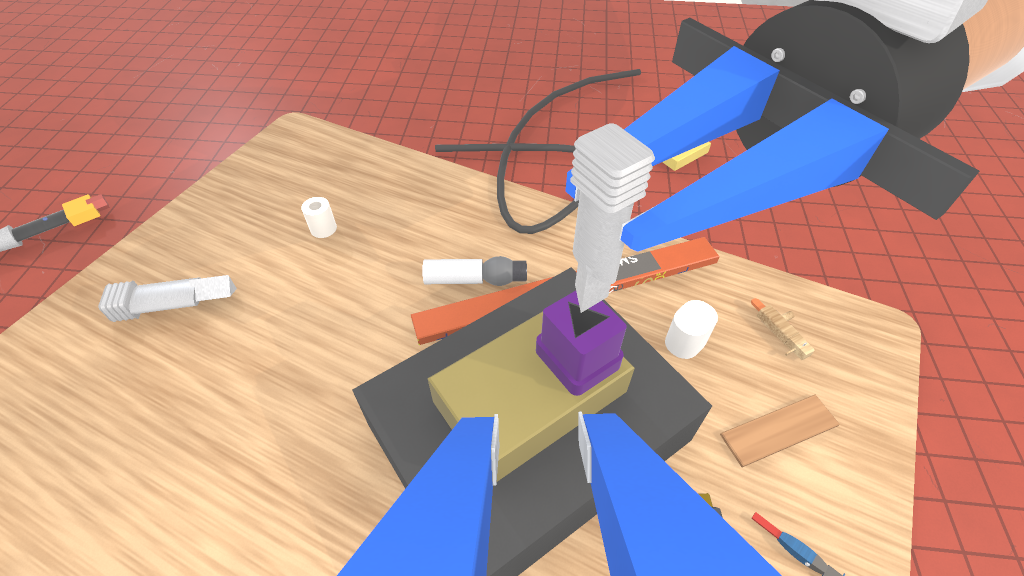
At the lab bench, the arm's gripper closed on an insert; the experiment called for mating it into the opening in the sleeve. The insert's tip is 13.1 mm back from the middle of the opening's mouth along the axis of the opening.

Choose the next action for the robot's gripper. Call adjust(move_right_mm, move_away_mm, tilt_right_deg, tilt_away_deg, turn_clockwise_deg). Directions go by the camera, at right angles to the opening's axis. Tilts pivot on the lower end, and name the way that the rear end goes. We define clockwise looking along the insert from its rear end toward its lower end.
adjust(0.0, 0.1, 0, 0, 0)
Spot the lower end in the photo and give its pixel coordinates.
[587, 298]
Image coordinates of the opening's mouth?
[584, 318]
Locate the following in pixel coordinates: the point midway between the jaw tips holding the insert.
[597, 212]
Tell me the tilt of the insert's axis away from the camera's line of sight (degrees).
38 degrees
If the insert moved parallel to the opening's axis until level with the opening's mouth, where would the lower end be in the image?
[584, 318]
